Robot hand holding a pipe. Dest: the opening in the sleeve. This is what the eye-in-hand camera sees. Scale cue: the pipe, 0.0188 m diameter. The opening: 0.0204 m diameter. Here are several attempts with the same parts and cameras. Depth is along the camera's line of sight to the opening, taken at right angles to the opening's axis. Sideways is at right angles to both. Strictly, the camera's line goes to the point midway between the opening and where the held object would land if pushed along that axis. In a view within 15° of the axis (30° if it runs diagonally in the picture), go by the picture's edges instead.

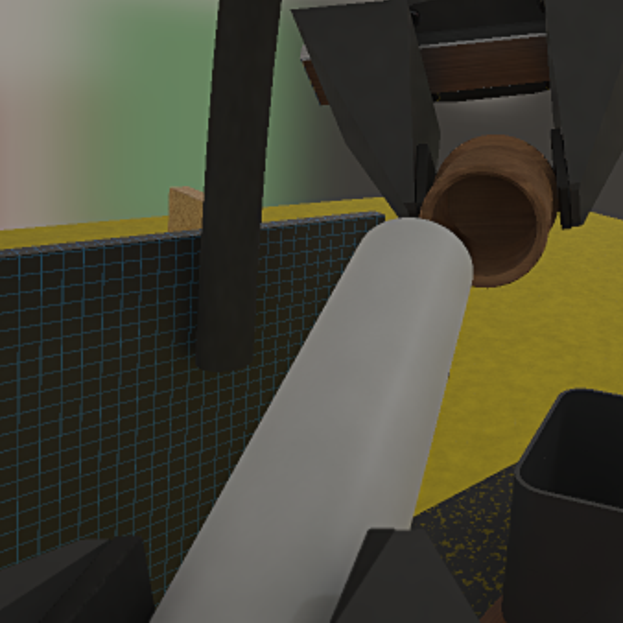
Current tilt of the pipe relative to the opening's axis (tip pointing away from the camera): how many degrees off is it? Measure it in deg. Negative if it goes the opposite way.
-10
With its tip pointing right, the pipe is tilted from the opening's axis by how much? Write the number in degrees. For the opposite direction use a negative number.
-5
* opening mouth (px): [483, 227]

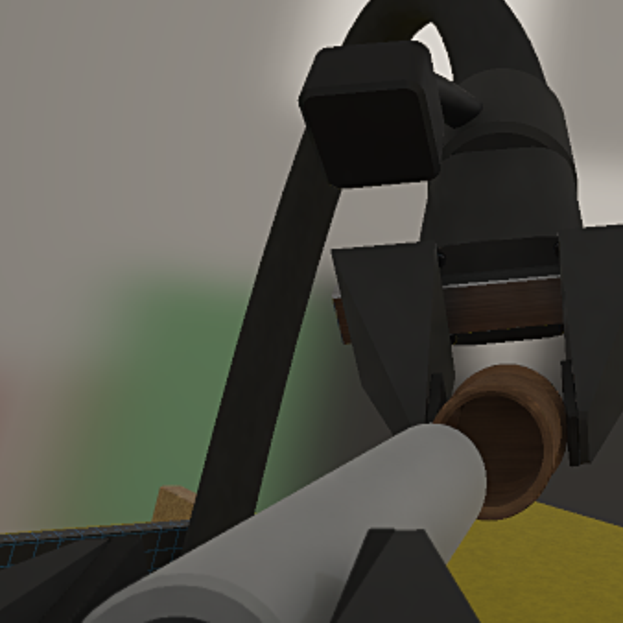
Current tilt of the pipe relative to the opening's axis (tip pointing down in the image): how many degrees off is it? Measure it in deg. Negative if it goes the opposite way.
2
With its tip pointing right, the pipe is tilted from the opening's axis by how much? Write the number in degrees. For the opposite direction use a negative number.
0
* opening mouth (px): [490, 451]

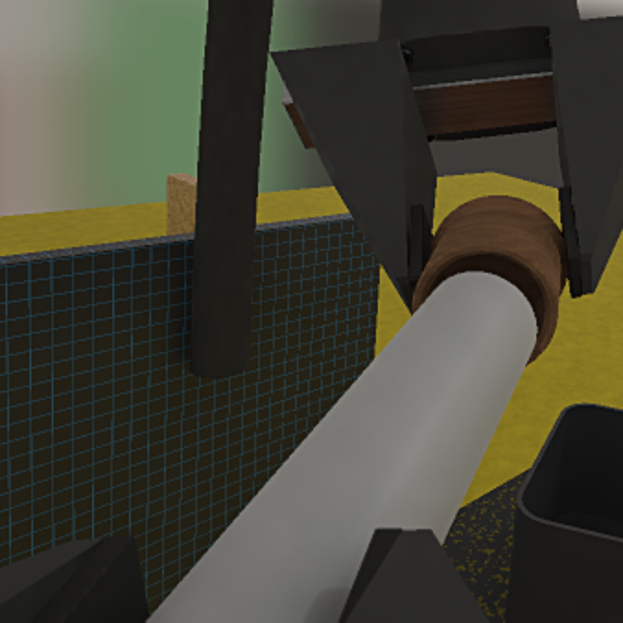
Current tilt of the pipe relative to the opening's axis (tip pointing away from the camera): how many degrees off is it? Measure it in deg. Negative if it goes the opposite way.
-3
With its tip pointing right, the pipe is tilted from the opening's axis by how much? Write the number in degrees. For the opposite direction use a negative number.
9
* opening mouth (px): [485, 312]

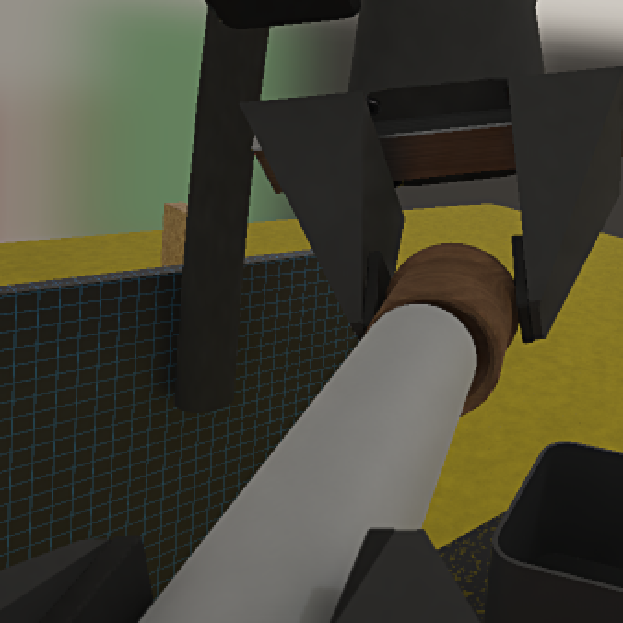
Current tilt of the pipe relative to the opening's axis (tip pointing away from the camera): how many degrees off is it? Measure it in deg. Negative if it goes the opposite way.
3
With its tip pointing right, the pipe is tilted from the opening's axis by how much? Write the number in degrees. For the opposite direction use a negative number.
2
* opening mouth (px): [431, 358]
